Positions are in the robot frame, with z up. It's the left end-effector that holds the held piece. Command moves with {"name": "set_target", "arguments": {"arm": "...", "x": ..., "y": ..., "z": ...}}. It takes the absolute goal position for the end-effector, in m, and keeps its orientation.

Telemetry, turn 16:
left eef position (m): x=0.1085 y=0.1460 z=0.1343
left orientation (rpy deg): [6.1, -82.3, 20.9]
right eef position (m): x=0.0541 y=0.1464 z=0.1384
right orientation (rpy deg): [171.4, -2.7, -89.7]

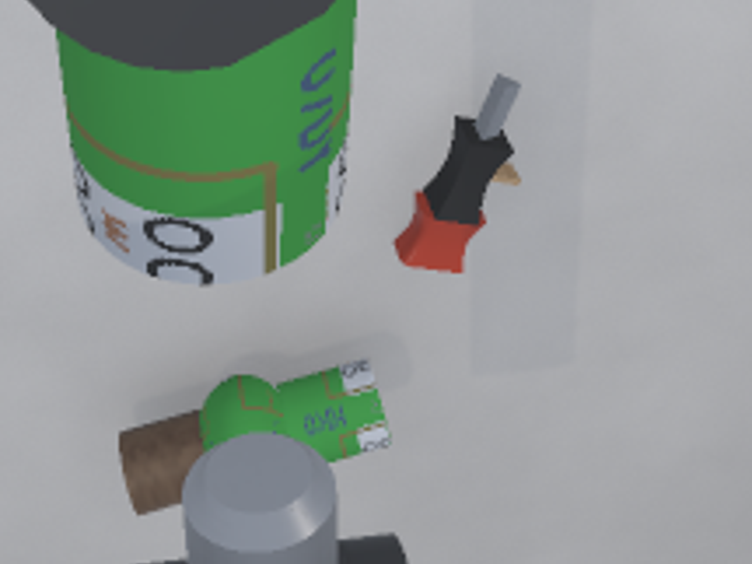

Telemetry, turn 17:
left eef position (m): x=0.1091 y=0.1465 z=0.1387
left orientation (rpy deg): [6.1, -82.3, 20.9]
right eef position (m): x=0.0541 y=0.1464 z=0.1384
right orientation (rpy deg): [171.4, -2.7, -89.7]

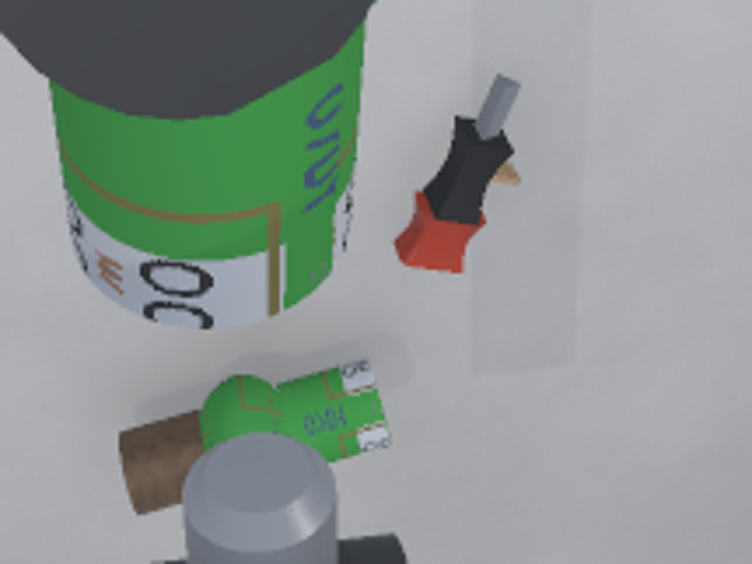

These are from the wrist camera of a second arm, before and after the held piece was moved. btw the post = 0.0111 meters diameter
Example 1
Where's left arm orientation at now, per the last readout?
[6.1, -82.3, 20.9]
